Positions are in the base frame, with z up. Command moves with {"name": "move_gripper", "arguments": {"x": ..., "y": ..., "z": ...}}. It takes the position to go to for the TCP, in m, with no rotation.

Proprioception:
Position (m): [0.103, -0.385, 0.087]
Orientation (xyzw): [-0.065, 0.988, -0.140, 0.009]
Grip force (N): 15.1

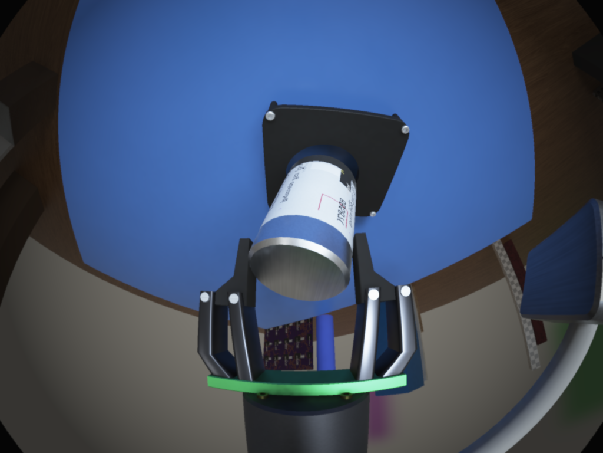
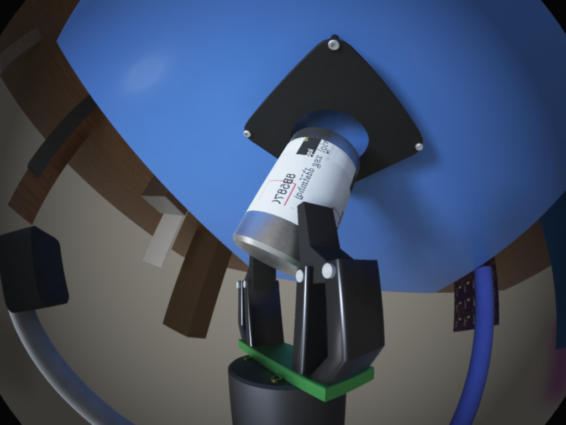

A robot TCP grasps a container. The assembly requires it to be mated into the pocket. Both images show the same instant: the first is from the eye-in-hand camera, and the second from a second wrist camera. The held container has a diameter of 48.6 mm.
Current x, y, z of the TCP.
[0.103, -0.385, 0.087]

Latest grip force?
15.1 N

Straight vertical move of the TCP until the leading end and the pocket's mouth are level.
{"name": "move_gripper", "arguments": {"x": 0.103, "y": -0.385, "z": 0.075}}
